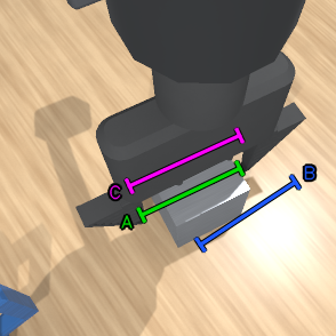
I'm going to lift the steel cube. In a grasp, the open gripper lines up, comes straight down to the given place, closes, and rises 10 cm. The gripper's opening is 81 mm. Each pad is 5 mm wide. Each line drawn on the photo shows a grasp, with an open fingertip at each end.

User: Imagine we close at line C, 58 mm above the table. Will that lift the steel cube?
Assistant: No.
